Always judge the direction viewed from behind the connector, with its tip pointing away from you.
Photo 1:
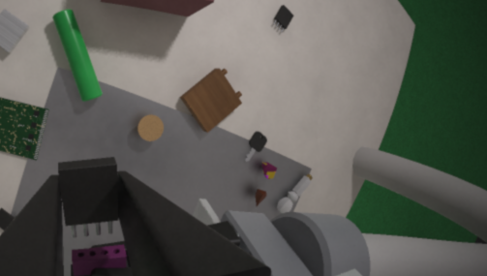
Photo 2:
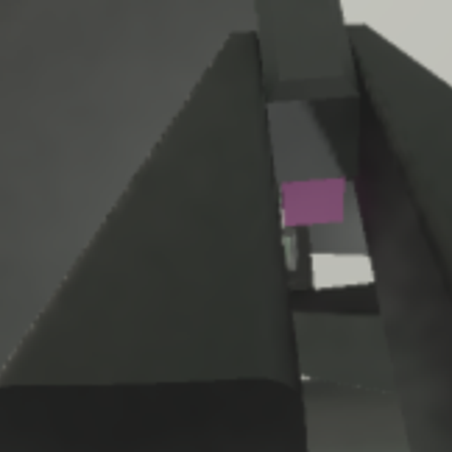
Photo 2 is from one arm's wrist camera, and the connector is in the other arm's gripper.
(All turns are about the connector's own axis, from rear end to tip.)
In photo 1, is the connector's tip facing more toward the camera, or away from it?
Away
